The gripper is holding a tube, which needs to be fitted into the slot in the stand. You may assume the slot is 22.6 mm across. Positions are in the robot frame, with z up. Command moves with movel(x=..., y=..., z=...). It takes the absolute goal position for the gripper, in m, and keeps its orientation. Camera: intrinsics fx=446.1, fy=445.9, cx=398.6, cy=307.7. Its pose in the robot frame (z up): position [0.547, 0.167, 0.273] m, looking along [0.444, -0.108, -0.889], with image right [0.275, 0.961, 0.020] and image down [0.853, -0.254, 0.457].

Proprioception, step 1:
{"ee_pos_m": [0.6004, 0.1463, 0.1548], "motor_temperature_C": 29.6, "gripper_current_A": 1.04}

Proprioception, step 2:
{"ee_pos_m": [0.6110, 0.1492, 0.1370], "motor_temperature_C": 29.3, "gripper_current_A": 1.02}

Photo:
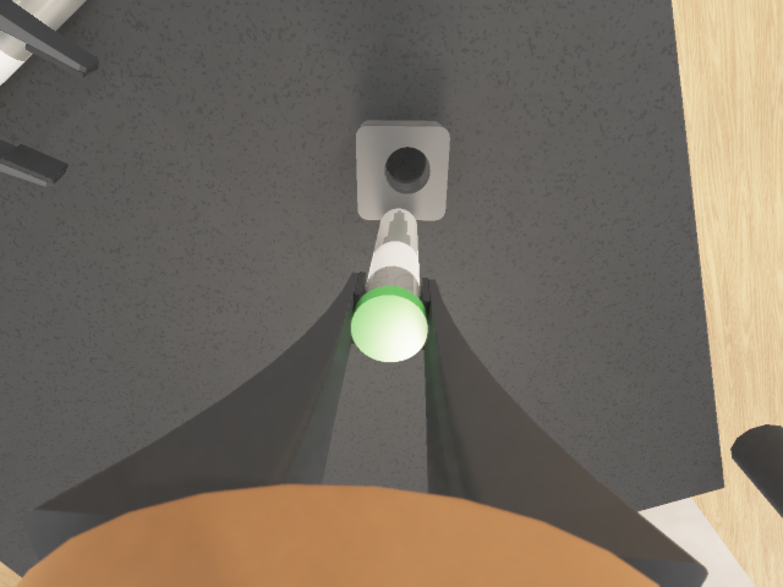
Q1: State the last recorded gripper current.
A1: 1.02 A
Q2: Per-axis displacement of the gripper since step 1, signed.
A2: [0.0106, 0.0029, -0.0178]
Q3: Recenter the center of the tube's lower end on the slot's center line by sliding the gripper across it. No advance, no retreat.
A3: movel(x=0.5880, y=0.1606, z=0.1370)
